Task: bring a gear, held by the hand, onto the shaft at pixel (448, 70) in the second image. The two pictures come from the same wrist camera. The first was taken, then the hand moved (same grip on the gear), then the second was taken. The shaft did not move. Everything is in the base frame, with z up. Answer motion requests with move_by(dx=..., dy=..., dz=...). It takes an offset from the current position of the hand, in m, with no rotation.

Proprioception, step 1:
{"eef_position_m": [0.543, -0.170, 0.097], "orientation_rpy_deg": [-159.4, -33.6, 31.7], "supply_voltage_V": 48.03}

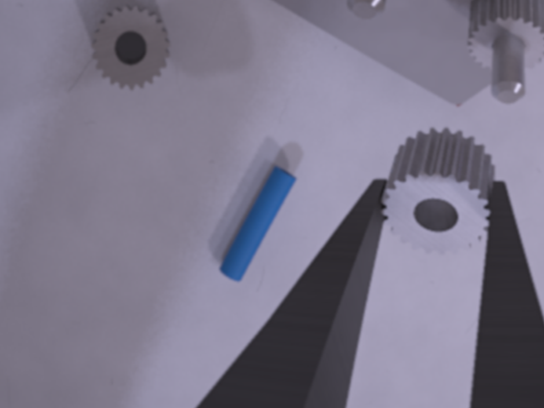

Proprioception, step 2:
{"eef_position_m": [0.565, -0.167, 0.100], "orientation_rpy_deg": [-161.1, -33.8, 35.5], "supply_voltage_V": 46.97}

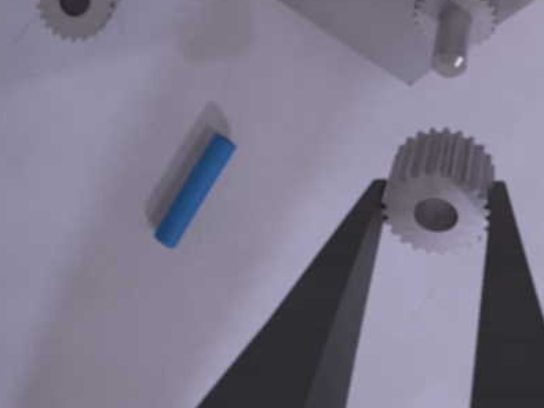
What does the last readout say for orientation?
[-161.1, -33.8, 35.5]
